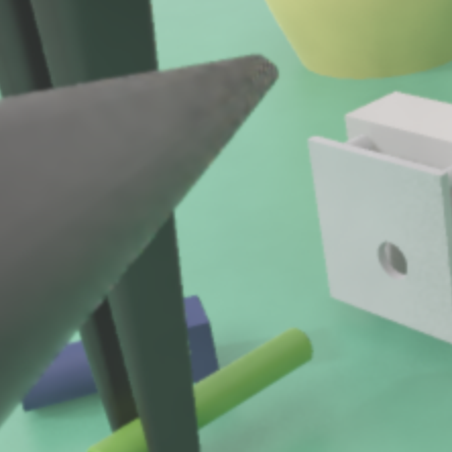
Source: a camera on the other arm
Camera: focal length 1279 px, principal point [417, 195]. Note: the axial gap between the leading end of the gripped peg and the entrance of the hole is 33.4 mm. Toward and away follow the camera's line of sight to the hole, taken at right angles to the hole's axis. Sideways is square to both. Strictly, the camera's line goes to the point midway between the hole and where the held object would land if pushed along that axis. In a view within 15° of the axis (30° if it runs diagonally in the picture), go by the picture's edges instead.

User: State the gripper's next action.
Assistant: Move the gripped peg 6.2 mm up in the image and 4.3 mm closer to the camera. Then slide it straight in.
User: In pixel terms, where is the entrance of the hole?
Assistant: [392, 260]
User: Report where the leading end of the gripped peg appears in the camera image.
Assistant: [302, 343]
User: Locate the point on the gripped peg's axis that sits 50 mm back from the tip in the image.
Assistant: [134, 445]
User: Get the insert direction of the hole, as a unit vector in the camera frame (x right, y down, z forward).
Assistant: [0.67, -0.37, 0.64]
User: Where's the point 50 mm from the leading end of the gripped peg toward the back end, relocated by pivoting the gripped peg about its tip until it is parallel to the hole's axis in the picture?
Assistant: [134, 444]
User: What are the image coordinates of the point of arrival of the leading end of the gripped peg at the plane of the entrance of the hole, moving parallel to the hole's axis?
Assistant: [395, 286]
